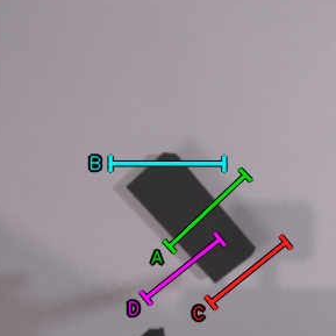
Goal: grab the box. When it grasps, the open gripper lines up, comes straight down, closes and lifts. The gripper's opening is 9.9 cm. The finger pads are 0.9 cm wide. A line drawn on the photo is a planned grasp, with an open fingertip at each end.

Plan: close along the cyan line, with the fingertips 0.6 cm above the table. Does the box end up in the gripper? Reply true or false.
false
